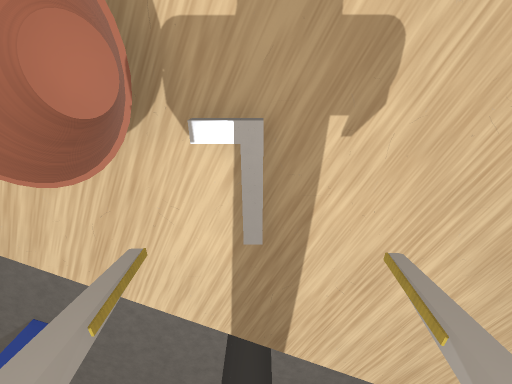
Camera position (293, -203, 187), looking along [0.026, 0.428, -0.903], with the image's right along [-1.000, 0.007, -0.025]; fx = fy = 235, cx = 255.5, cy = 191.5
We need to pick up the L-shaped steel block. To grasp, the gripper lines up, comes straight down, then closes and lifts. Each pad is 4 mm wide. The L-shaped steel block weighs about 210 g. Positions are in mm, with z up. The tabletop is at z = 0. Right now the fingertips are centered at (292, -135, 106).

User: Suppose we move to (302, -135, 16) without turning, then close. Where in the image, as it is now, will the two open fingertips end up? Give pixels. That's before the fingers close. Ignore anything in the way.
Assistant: (185, 175) and (316, 177)

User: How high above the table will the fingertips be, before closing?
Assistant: 16 mm

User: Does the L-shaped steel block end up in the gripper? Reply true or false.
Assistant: false
